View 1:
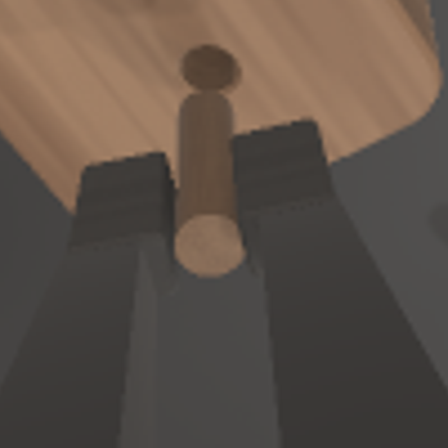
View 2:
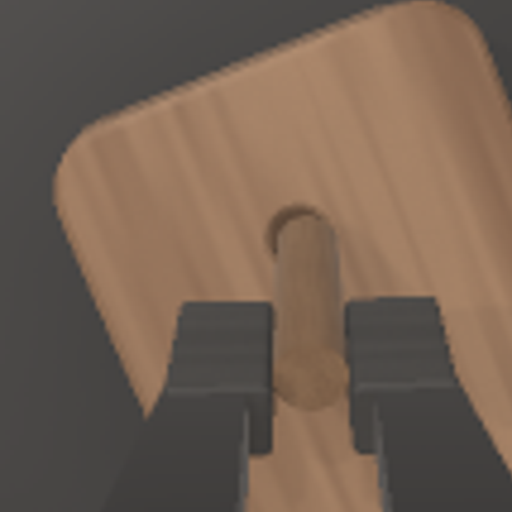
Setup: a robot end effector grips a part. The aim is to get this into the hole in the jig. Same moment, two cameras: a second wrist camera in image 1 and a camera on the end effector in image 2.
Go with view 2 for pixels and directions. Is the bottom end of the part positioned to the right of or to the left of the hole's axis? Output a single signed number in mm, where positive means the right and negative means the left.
0

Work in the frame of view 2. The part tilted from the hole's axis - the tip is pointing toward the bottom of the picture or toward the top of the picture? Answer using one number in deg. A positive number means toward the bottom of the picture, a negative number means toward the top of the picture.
-12

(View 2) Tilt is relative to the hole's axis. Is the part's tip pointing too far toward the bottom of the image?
No

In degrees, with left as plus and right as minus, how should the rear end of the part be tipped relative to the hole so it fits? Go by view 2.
-7°

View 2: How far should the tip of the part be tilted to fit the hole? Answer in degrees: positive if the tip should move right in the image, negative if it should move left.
-7°

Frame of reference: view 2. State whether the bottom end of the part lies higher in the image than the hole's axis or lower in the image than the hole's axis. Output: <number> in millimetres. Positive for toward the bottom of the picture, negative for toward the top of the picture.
-1
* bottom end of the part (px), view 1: (206, 116)
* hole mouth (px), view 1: (207, 72)
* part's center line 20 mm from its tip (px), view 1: (208, 178)
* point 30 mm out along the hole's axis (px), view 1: (191, 208)
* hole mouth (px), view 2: (300, 238)
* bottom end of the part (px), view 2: (307, 244)
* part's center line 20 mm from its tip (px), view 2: (308, 308)
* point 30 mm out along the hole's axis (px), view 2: (333, 278)
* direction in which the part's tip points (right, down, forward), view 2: [-0.02, -0.18, 0.98]
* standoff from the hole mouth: 10 mm
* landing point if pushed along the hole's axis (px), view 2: (297, 233)
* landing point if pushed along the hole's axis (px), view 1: (210, 76)

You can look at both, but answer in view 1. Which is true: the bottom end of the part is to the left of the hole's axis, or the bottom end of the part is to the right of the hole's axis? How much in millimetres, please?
0 mm
